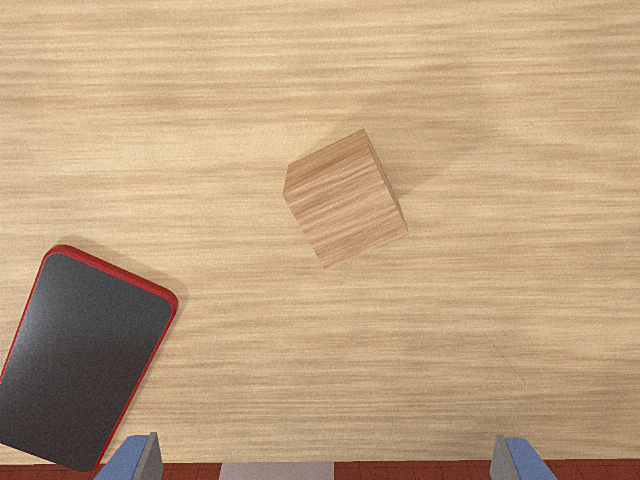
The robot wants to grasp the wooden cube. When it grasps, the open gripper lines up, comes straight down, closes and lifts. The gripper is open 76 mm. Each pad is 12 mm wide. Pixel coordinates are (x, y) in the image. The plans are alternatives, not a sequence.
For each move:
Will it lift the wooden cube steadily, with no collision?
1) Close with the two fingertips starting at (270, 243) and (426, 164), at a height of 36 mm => Yes.
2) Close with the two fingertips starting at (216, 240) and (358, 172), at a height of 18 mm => No.
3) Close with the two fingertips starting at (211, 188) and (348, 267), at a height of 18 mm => No.
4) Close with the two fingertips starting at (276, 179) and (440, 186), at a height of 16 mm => Yes.
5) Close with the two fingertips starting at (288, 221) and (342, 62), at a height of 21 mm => No.
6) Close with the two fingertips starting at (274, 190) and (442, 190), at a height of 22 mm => Yes.
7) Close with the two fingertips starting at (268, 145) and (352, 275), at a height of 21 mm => Yes.
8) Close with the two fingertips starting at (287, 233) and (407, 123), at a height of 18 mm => Yes.
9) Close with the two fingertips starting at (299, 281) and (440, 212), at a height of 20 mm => No.
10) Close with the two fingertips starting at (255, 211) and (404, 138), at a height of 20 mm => Yes.
